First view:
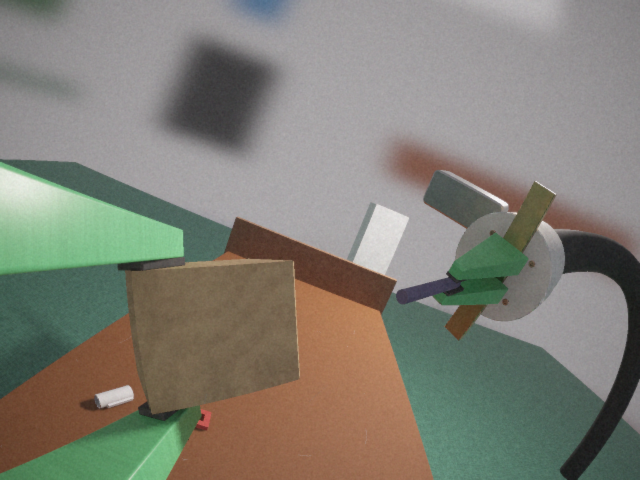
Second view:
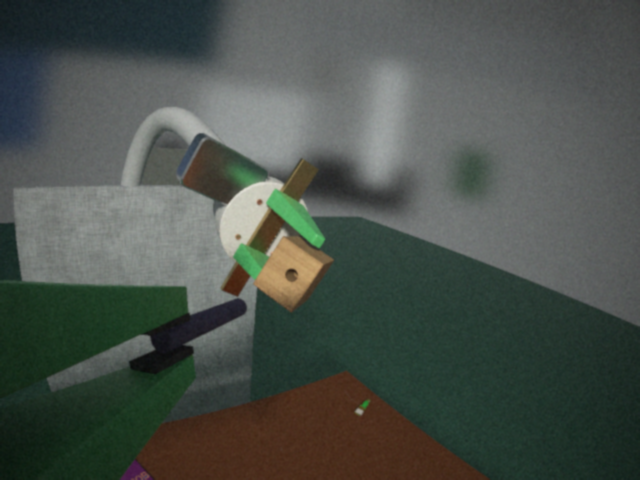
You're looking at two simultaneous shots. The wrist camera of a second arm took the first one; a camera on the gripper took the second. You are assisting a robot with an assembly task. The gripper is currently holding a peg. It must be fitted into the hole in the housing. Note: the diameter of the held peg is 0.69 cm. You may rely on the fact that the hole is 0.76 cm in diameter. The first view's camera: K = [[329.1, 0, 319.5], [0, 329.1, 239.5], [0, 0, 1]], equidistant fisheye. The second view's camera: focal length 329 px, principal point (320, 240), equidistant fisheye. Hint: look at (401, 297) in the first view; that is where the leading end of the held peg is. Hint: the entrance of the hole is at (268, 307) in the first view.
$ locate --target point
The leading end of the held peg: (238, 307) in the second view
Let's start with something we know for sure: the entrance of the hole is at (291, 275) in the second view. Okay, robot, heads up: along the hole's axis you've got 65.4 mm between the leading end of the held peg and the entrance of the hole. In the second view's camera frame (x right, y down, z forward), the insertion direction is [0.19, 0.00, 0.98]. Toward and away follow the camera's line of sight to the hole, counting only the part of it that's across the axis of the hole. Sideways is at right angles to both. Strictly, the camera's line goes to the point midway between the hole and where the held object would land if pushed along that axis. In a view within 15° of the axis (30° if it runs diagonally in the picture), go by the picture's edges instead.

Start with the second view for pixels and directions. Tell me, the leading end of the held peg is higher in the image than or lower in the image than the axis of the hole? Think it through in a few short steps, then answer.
Leading end at (238, 307), hole at (291, 275)
Gap along the axis ≈ 65.4 mm
Pushed straight in, it lands at (287, 284)
Its miss has a component of 7.3 px down in the image
Scale that way ≈ 1.79 px/mm
Offset = 7.3 / 1.79 = 4.1 mm
So: Lower

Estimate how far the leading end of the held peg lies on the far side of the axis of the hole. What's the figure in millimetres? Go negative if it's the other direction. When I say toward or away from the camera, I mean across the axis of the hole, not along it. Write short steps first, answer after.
The second view: leading end at (238, 307), hole at (291, 275)
The first view: leading end at (401, 297), hole at (268, 307)
Let g be the gap along the axis, d the offset away from the second view's camera, and s the offset downward in the second view
s ≈ 4.1 mm
In the second view it looks 23.0 mm out along the axis: 0.29 g + 0.96 d - 0.04 s = 23.0
In the first view it looks 57.2 mm out along the axis: 0.89 g + 0.16 d - 0.43 s = 57.2
Solving: g = 65.5 mm, d = 4.4 mm
So: +4.4

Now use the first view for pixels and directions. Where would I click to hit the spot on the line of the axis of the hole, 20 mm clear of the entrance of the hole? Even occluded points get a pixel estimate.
(320, 299)

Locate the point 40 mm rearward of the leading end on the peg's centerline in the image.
(448, 283)

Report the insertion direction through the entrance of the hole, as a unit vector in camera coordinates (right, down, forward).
[-0.80, 0.03, -0.60]

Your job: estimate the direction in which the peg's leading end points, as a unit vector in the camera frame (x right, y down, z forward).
[-0.80, 0.05, -0.60]

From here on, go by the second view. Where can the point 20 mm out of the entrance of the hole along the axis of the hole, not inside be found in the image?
(280, 279)

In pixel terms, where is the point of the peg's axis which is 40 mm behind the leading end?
(178, 332)

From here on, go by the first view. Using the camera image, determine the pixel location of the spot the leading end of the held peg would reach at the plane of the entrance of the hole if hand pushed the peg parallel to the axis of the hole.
(268, 325)

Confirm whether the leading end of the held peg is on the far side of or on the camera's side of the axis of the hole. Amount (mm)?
Far side, 2.5 mm
